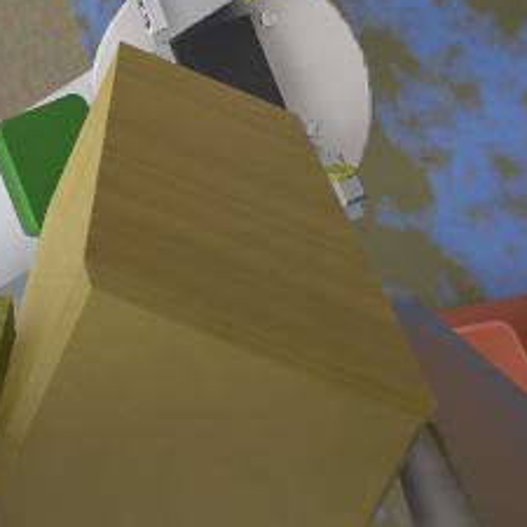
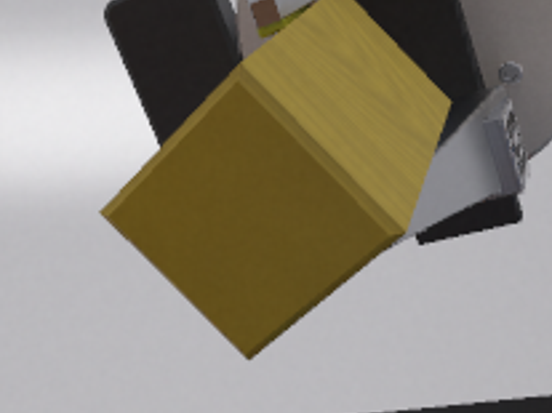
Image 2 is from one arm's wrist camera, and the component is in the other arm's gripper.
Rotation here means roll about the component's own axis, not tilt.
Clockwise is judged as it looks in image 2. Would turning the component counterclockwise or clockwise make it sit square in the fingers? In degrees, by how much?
clockwise, 25.3°

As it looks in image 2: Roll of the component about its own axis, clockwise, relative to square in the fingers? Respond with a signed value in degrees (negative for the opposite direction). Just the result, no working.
-25.3

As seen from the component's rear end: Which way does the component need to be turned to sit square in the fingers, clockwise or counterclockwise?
counterclockwise

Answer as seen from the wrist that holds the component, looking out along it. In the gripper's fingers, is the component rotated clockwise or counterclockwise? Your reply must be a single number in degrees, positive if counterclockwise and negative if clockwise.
-25.3
